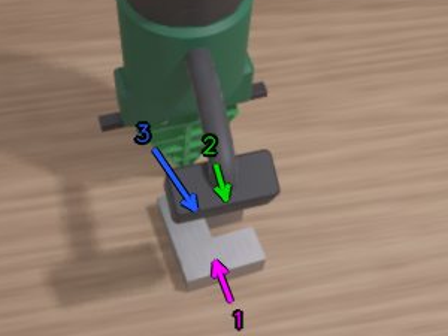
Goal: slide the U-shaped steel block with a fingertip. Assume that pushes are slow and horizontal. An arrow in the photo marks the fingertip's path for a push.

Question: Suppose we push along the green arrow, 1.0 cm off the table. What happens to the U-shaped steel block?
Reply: It slides, and turns clockwise by about 10° (seen from above).
